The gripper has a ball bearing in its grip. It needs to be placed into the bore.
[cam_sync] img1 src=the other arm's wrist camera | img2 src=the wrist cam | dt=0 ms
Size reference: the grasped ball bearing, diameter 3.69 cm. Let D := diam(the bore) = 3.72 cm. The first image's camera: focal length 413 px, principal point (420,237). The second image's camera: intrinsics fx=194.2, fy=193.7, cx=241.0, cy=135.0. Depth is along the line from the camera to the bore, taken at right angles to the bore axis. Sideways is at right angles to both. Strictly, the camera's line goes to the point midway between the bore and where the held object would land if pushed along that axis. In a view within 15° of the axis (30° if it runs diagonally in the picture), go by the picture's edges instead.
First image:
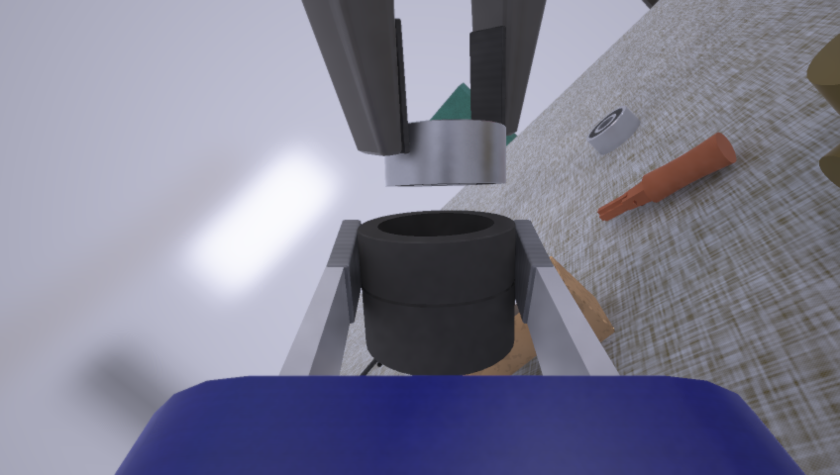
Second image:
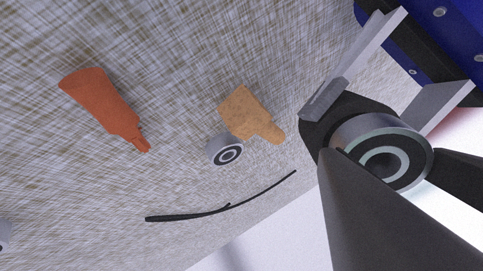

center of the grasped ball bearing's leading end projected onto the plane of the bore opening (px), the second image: (355,137)
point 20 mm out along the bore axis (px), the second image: (375,161)
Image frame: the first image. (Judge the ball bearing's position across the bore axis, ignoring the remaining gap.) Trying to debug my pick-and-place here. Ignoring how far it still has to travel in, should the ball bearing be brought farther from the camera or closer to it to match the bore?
Farther
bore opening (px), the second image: (356,143)
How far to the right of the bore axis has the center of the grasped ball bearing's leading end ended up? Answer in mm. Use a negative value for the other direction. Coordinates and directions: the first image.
+3.4
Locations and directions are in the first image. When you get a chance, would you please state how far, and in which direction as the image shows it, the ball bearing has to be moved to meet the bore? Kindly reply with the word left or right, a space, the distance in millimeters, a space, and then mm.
left 3.4 mm
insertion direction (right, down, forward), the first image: [0.04, 0.97, 0.23]
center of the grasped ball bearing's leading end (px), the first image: (445,184)
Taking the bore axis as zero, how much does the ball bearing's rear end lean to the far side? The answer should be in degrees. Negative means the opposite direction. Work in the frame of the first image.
+7
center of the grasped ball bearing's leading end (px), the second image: (367,146)
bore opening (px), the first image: (435,223)
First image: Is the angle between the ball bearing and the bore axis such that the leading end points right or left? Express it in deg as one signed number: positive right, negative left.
-1
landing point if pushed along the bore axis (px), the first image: (446,224)
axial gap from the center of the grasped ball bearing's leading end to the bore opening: 12.4 mm
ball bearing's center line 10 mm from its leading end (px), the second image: (375,157)
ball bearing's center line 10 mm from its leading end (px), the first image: (444,151)
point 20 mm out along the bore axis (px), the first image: (433,159)
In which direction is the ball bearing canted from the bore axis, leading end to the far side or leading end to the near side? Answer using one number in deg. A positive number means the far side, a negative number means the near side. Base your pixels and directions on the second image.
+1
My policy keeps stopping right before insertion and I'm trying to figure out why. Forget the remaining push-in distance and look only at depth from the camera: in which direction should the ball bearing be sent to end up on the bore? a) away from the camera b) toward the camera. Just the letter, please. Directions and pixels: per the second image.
a
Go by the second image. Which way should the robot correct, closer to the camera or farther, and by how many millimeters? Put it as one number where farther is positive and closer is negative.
+3.3 mm
